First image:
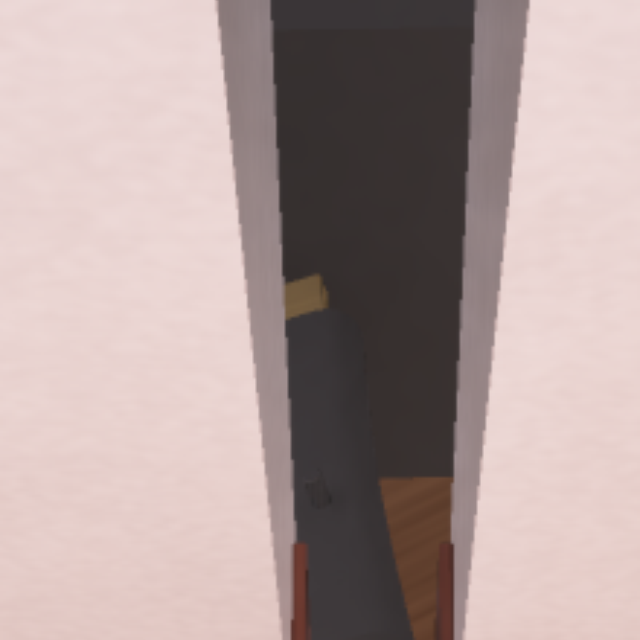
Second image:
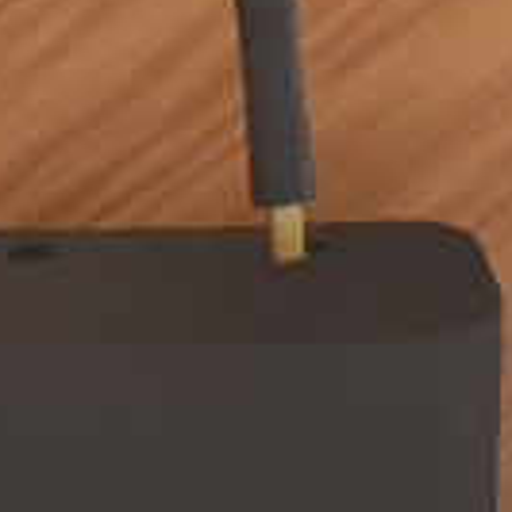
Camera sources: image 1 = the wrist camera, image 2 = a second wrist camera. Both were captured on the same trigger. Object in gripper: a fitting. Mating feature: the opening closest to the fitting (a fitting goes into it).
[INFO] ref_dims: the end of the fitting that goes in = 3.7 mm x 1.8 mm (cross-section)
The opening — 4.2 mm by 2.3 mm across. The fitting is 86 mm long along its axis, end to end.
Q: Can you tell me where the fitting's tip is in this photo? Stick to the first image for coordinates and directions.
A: [298, 291]

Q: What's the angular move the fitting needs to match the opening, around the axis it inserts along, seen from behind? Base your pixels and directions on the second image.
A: 17 degrees clockwise

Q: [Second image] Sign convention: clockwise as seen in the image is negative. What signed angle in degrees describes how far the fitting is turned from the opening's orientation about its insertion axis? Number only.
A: 17

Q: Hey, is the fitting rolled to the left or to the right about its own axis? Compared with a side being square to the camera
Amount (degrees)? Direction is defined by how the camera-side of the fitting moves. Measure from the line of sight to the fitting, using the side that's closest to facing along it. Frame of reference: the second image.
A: Unclear from this view: somewhere between 3° right and 60° right. I'd look again from closer, or from another side.

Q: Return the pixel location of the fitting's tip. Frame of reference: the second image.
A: [289, 257]

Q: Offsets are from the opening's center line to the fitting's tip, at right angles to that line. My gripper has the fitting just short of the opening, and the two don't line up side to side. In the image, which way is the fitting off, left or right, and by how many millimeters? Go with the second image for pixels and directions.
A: Left, 2 mm

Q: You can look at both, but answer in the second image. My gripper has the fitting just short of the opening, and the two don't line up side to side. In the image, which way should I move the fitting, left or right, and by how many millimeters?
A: Right, 2 mm

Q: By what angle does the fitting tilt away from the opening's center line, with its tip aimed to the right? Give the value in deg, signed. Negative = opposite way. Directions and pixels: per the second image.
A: 3

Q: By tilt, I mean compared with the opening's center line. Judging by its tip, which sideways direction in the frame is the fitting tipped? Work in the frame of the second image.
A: Right

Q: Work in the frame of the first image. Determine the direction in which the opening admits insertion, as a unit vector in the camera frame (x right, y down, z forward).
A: [-0.04, -0.70, 0.71]

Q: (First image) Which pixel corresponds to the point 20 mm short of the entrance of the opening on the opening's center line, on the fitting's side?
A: [267, 559]

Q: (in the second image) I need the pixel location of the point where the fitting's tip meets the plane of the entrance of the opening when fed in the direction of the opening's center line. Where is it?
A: [289, 277]

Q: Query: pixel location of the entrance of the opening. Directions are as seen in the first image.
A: [265, 385]

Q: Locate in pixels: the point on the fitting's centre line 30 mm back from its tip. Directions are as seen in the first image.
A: [333, 534]

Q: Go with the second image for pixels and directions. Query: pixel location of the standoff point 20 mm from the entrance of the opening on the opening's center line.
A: [303, 94]

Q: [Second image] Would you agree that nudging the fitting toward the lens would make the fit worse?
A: Yes

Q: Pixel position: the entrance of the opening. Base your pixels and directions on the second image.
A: [307, 247]

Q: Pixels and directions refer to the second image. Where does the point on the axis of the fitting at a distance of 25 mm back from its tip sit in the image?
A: [270, 57]

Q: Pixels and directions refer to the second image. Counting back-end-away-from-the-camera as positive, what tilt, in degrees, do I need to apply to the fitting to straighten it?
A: 4 degrees

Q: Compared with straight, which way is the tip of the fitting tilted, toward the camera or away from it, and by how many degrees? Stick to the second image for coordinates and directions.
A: Away from the camera, 4°

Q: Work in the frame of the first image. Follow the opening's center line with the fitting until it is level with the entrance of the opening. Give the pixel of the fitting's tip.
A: [298, 270]
